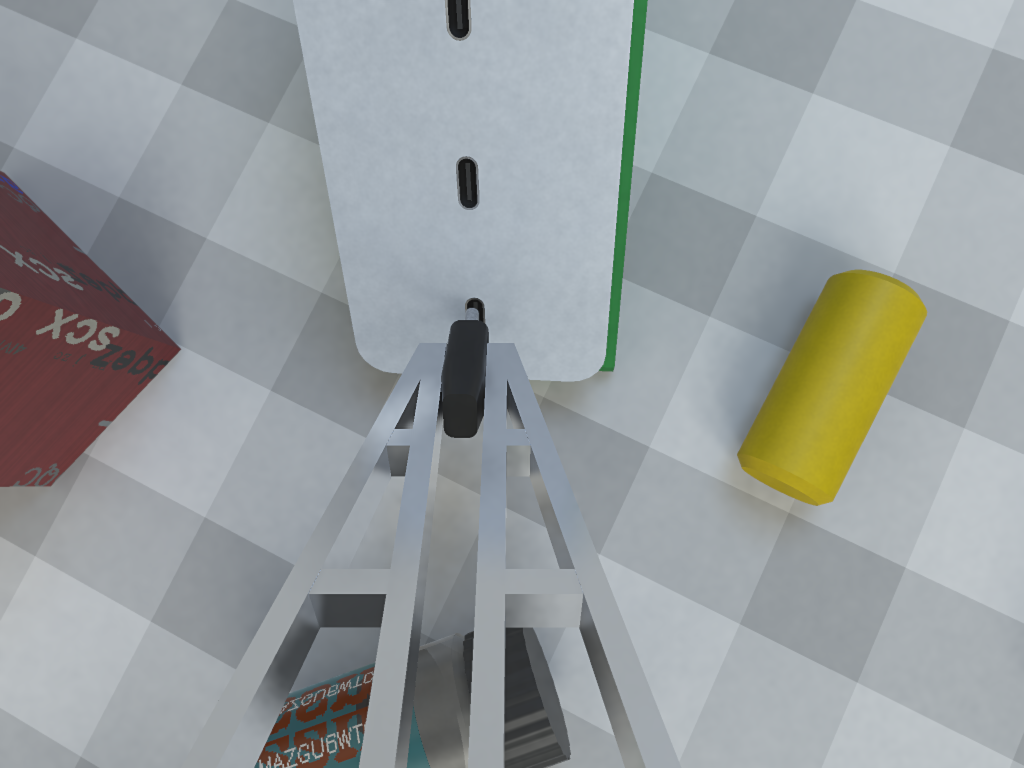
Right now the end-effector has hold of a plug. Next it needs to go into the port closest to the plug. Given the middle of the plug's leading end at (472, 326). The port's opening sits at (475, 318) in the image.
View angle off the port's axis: 34°
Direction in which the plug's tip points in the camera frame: [0.02, -0.55, 0.84]
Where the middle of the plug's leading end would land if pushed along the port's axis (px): (475, 315)
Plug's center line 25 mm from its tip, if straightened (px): (450, 410)
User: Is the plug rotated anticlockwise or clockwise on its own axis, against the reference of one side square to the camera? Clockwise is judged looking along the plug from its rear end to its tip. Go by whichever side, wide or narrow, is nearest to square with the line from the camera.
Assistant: Anticlockwise
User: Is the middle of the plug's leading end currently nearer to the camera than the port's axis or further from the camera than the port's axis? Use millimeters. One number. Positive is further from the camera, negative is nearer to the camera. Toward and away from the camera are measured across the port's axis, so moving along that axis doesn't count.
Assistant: -0.7
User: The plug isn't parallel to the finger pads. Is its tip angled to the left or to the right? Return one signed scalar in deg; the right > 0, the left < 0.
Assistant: 1
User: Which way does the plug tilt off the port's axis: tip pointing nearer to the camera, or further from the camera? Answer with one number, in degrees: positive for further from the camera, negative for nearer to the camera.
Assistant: 6
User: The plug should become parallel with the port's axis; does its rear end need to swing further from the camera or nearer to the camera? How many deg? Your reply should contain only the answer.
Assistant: Further, 6°
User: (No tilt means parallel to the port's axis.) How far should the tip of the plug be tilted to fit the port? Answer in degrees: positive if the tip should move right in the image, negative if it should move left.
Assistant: +3°
